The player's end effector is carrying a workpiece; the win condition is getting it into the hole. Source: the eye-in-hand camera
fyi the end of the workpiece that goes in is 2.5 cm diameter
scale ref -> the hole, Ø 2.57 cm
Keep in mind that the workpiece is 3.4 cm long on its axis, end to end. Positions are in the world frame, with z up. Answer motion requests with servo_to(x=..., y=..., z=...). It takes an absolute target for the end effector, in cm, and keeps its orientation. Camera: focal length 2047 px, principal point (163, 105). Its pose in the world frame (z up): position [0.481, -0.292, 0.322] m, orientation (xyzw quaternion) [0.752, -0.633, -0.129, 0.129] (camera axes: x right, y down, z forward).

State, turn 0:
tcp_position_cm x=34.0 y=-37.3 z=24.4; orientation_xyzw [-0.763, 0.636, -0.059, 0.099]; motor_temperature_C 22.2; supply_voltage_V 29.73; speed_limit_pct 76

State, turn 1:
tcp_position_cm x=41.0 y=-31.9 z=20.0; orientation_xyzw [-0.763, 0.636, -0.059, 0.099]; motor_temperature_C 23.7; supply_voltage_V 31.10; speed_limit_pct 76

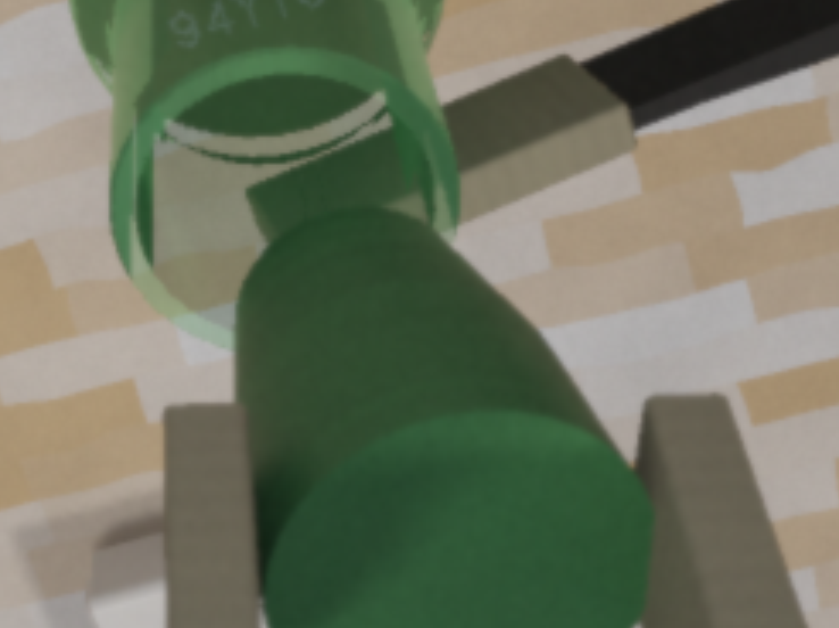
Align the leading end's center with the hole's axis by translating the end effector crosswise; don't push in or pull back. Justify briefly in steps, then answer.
Now at x=41.0 y=-31.9 z=20.0
Move by x=0.2 y=0.5 z=0.0
x: 41.0 + 0.2 = 41.2
y: -31.9 + 0.5 = -31.4
z: 20.0 + 0.0 = 20.0
Answer: servo_to(x=41.2, y=-31.4, z=20.0)

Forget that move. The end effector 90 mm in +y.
servo_to(x=41.0, y=-22.9, z=20.0)

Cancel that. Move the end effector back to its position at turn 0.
servo_to(x=34.0, y=-37.3, z=24.4)
